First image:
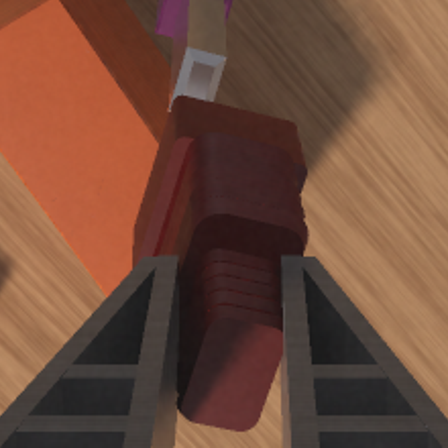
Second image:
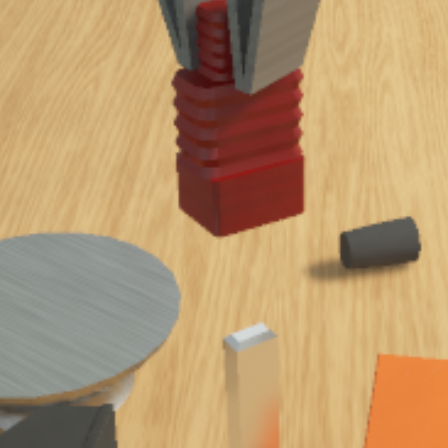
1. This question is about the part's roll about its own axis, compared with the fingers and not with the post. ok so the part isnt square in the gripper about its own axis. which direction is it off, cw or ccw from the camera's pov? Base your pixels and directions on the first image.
cw

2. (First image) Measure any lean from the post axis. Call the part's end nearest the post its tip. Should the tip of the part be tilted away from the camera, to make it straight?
Yes

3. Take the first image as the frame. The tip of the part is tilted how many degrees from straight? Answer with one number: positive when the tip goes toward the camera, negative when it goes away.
+3.1°

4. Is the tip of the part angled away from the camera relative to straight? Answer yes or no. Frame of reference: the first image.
no

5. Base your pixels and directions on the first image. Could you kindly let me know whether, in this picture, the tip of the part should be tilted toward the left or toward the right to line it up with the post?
The tip should be tilted toward the right.

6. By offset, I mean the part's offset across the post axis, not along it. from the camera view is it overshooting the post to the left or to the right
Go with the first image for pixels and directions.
to the right

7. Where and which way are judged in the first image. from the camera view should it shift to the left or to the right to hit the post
to the left

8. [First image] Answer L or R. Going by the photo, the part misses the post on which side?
R

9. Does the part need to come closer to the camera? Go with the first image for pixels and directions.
Yes.

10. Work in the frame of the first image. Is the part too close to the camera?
No.

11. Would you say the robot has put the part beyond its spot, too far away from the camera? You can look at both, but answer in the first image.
Yes
